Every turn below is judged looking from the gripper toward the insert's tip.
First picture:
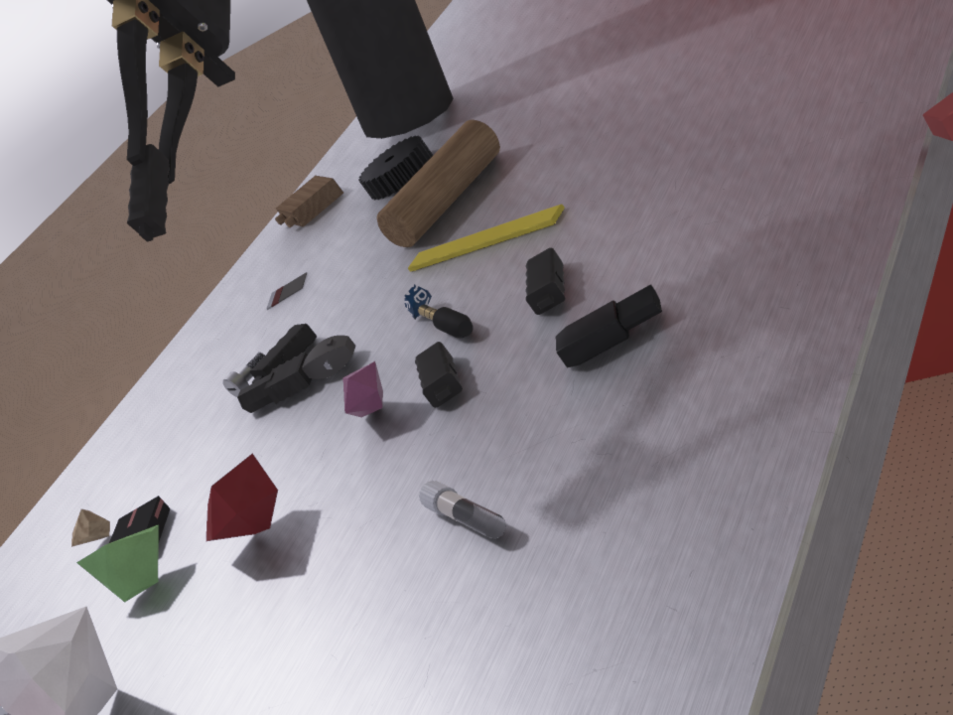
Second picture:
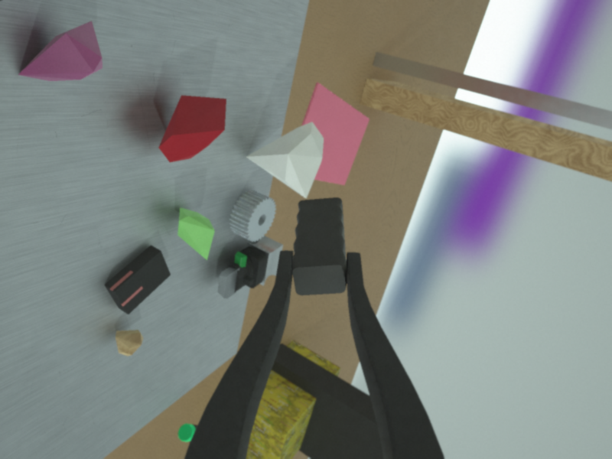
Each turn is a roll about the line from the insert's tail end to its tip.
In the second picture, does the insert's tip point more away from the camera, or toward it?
Away
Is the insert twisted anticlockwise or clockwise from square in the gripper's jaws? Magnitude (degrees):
6.7° anticlockwise
